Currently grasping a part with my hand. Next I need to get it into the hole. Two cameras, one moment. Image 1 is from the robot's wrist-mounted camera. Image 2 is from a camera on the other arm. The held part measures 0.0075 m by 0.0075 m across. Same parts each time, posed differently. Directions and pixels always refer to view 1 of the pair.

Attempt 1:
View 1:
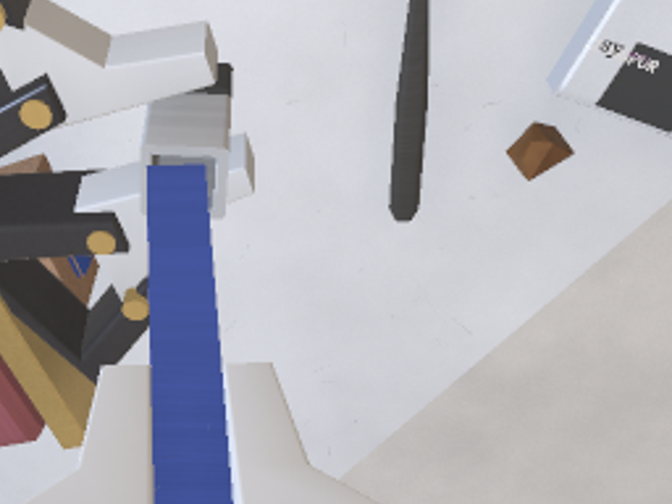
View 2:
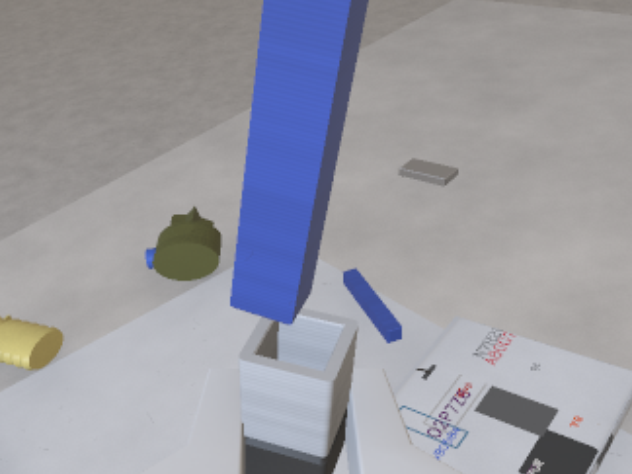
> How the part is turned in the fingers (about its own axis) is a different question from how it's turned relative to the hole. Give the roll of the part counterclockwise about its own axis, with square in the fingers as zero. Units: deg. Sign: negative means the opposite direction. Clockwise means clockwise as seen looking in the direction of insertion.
0
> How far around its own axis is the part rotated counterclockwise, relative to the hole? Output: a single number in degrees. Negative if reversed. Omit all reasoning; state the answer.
0
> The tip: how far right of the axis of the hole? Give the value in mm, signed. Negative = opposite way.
-1

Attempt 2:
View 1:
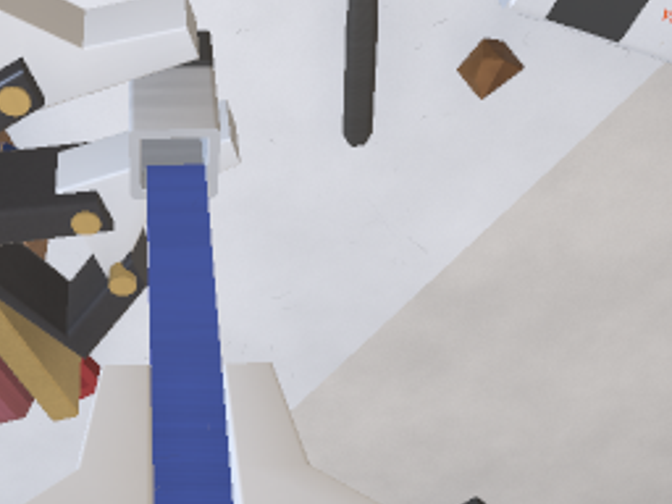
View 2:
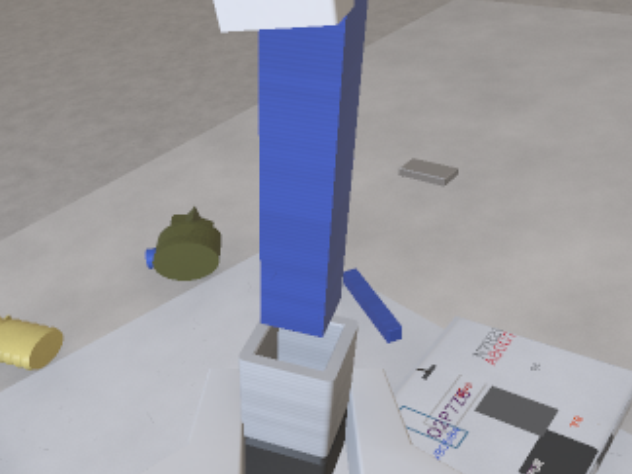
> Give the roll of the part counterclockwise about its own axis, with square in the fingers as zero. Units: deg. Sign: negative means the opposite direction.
0
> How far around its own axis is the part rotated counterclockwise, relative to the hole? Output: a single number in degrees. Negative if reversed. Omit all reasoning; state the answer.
0
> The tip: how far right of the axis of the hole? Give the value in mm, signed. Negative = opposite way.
0

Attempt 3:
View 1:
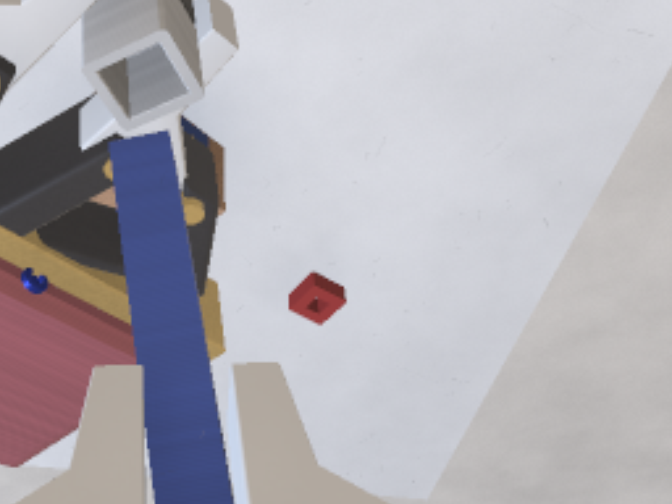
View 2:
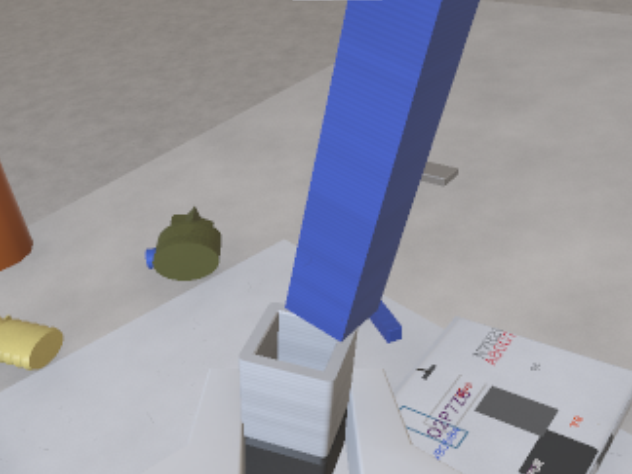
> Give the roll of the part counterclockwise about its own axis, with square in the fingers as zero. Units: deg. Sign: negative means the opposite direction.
9
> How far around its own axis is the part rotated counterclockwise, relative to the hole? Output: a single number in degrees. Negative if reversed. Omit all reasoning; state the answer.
-18
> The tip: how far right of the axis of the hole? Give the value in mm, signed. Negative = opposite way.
-1

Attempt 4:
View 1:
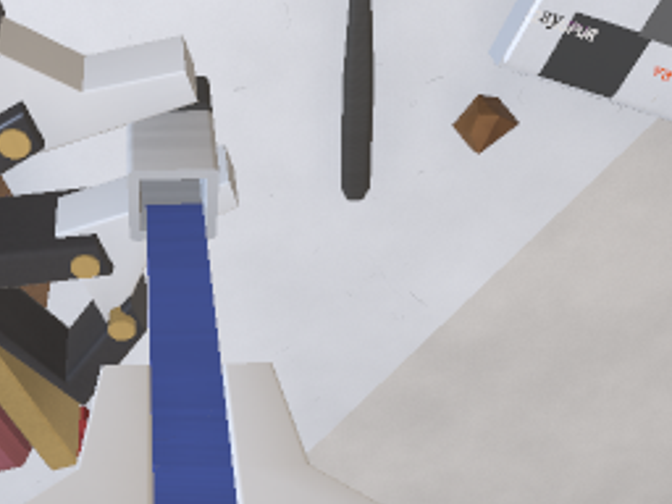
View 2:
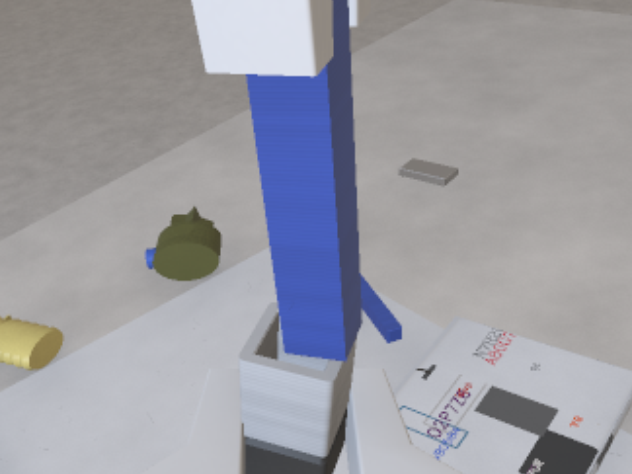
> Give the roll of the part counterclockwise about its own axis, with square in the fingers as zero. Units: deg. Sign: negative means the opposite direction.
0
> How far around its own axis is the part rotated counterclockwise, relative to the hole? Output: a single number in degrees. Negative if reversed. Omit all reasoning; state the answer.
0
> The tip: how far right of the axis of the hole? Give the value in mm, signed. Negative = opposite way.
0

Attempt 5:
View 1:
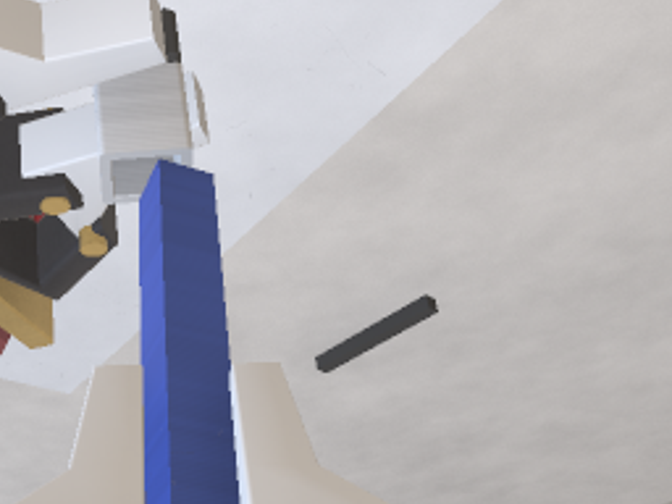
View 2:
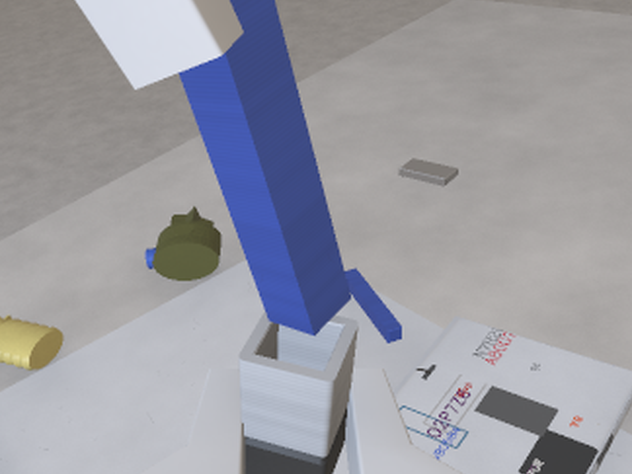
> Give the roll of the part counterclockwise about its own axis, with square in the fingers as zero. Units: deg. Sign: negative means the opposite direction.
-21
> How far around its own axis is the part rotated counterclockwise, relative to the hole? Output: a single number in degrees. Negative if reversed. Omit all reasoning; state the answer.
-21
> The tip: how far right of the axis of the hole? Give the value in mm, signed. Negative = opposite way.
4

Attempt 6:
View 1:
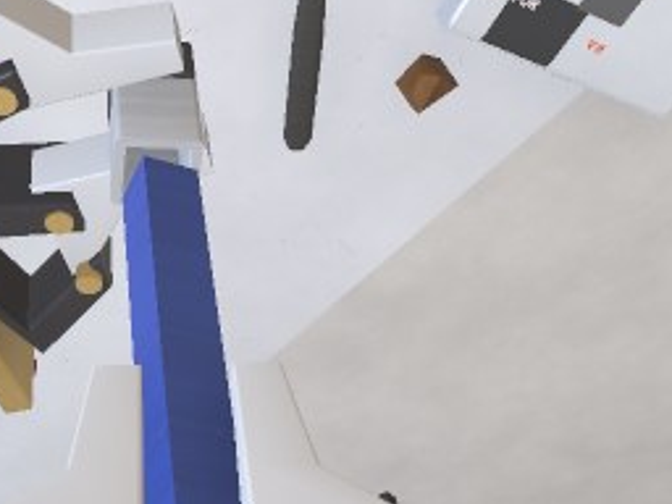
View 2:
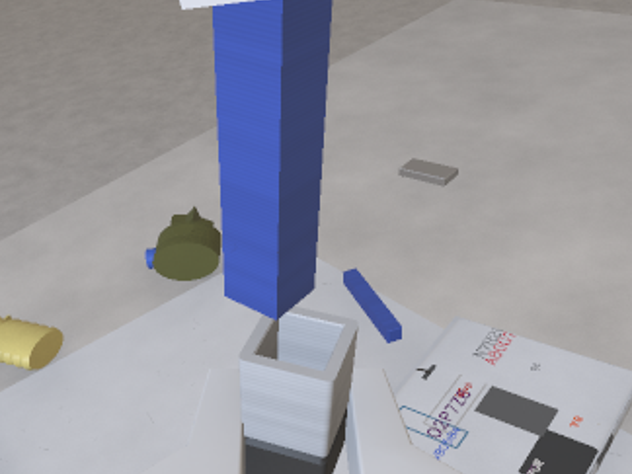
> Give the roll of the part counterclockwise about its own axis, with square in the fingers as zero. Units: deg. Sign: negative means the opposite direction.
-23
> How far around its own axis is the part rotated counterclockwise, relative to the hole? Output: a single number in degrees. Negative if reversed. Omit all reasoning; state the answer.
-17
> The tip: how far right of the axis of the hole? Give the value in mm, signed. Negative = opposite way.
0
